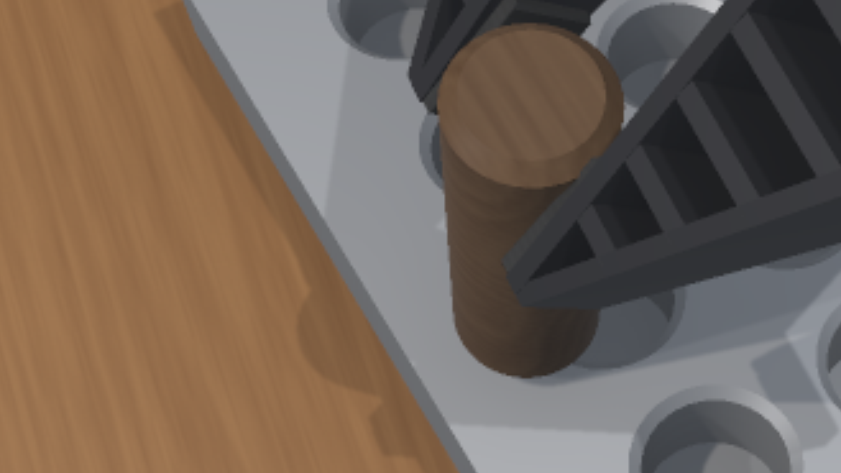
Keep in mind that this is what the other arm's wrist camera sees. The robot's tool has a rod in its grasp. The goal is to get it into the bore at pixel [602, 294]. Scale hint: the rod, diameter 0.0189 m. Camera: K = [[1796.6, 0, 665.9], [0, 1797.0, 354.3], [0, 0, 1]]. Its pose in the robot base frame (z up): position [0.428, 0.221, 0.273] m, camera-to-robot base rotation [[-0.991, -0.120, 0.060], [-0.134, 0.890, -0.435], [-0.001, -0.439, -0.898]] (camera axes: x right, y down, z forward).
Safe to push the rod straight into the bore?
No. Tilt the rod's upper end 4° to the left and 5° further from the camera, pivoting on its bottom. Move the rod 10.3 mm to the right and 3.7 mm further from the camera. Then guide it straight in.

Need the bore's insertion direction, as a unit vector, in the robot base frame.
[0.00, 0.00, -1.00]

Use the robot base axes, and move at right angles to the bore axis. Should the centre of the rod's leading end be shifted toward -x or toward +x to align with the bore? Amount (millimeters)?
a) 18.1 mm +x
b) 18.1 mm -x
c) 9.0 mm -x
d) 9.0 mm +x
c

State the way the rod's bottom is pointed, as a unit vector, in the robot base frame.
[0.09, -0.07, -0.99]

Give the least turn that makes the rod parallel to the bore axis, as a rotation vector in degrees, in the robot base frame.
[4, 5, 0]
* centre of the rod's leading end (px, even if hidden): (526, 315)
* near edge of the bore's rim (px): (610, 358)
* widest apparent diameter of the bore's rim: 144 px
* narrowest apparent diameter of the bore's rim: 126 px
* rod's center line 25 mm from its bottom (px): (528, 234)
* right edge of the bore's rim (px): (674, 286)
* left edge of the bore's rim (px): (530, 301)
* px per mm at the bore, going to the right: 7.5
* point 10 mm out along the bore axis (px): (599, 257)
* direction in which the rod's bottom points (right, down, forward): [-0.08, 0.36, 0.93]
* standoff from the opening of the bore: 3.4 mm
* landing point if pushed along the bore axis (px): (528, 327)
